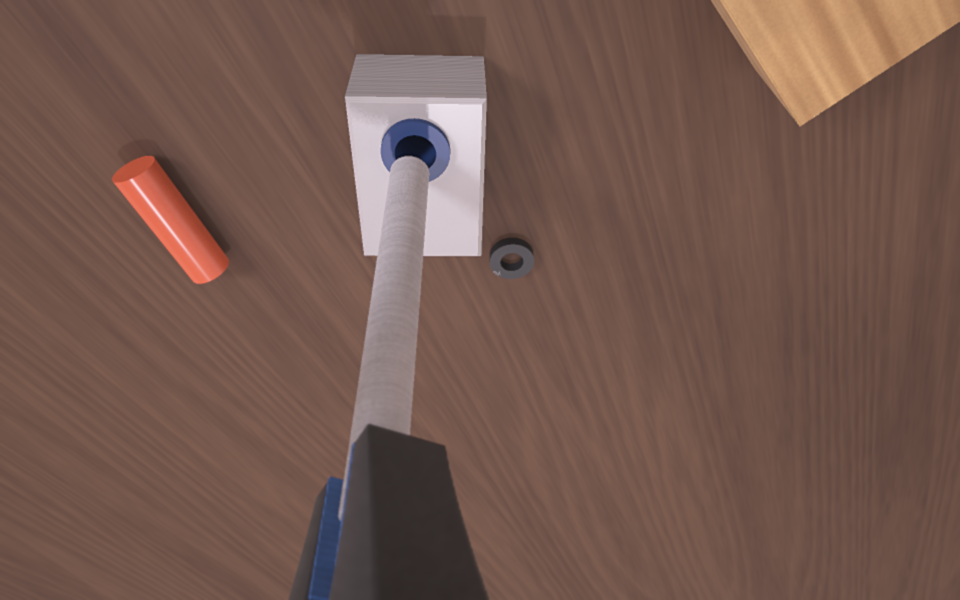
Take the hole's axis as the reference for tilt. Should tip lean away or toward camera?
away
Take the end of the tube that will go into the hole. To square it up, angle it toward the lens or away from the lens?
Away from the lens
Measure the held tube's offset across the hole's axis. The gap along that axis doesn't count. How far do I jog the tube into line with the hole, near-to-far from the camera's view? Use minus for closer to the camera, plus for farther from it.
-2 mm
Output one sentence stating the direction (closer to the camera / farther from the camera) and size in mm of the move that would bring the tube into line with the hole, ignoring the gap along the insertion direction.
Move it 2 mm closer to the camera.
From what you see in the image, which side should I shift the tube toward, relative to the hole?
The right
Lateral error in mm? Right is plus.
-1 mm
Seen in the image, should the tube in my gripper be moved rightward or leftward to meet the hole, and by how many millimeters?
Rightward, 1 mm
